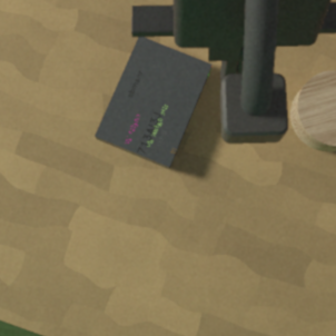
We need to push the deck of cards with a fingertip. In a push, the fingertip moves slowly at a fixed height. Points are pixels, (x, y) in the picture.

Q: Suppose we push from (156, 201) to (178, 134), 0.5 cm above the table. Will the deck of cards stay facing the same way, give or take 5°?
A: No
